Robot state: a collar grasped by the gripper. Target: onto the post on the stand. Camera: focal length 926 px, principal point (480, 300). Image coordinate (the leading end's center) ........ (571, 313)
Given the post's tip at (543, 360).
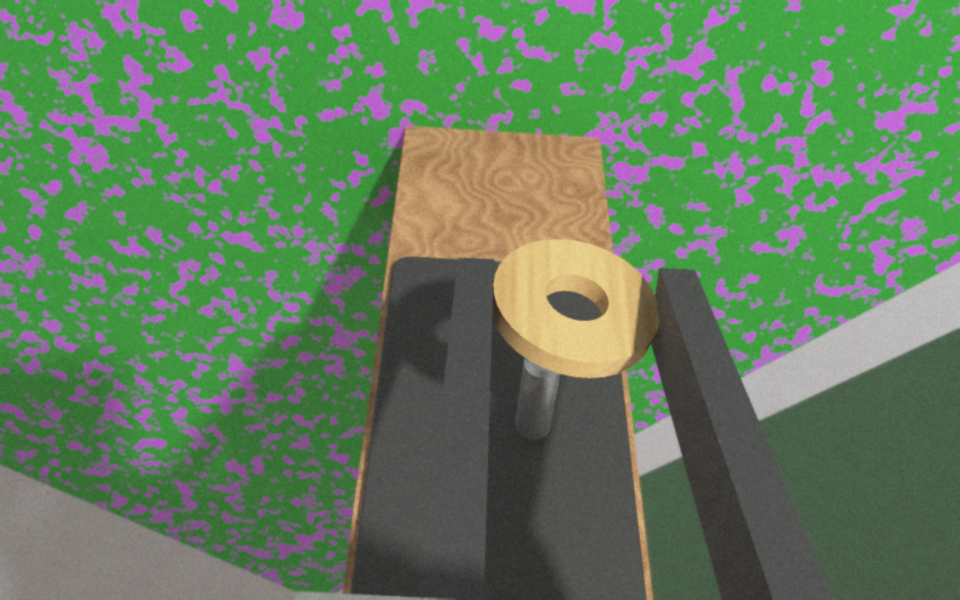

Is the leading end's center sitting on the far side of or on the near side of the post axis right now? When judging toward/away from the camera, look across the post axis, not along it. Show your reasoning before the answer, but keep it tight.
Leading end at (571, 313), post at (543, 360)
Gap along the axis ≈ 23.6 mm
Pushed straight on, it lands at (555, 398)
Its miss has a component of 35.6 px to the near side
Scale that way ≈ 3.92 px/mm
Offset = 35.6 / 3.92 = 9.1 mm
Final answer: Near side
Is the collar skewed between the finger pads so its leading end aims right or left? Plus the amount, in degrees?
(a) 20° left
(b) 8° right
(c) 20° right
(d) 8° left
d
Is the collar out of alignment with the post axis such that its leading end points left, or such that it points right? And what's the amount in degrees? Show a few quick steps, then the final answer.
Leading end at (571, 313)
10 mm back along its center line: (586, 272)
If it were straight, that would be at (579, 271)
The difference has a component of 6.7 px right
At about 6.08 px/mm, that's 6.7 / 6.08 = 1.1 mm
Its tail end leans asin(1.1 / 10) = 6° that way, so its leading end points left
Final answer: Left, 6°
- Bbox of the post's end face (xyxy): [529, 349, 557, 371]
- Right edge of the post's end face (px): (557, 362)
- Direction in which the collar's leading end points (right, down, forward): [-0.17, 0.69, 0.70]
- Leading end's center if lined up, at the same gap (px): (557, 274)
